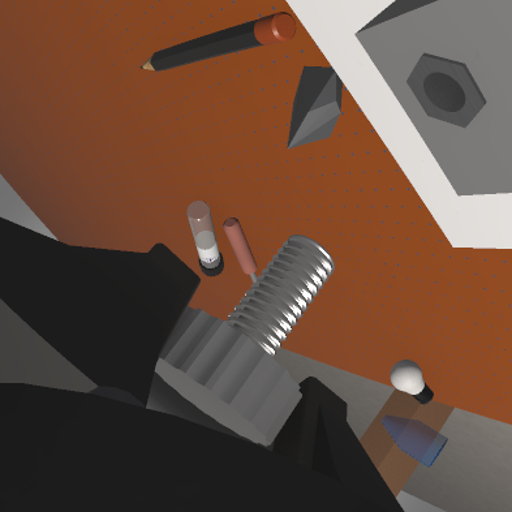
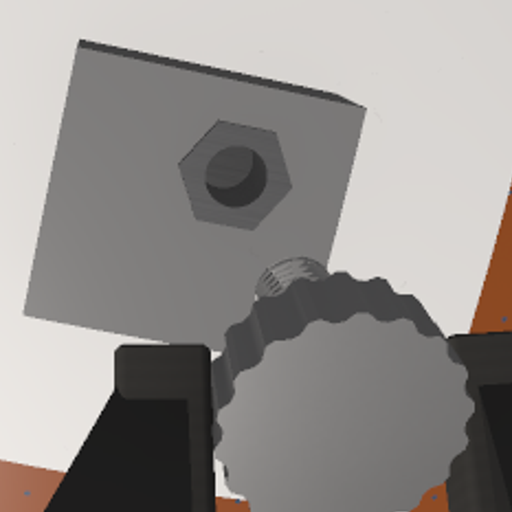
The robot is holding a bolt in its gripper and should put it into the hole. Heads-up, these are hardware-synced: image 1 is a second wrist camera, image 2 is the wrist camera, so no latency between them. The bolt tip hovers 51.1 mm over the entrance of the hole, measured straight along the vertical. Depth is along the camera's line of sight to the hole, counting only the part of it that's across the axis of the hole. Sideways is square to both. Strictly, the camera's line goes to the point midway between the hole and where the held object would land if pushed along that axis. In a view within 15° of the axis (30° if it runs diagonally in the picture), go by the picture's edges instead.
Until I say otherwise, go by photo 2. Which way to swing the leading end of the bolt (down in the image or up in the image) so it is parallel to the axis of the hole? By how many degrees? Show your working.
Leading end at [294, 292]
30 mm back along its center line: [344, 425]
If it were straight, that would be at [359, 398]
The difference has a component of 26.6 px down in the image
At about 9.84 px/mm, that's 26.6 / 9.84 = 2.7 mm
Its back end leans asin(2.7 / 30) = 5° that way, so its leading end points up in the image
So: down, 5 degrees

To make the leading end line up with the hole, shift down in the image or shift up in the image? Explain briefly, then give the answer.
Leading end at [294, 292], hole at [236, 176]
Gap along the axis ≈ 51.1 mm
Pushed straight in, it lands at [235, 196]
Its miss has a component of 19.8 px down in the image
Scale that way ≈ 5.73 px/mm
Offset = 19.8 / 5.73 = 3.5 mm
So: up

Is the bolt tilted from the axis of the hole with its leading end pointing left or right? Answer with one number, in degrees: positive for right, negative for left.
2
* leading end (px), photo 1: [311, 253]
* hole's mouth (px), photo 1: [444, 92]
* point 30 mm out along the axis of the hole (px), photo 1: [369, 177]
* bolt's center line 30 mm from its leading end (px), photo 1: [209, 394]
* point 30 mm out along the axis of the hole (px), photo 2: [266, 221]
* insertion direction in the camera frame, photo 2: [-0.04, -0.12, 0.99]
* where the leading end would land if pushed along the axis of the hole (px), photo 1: [454, 87]
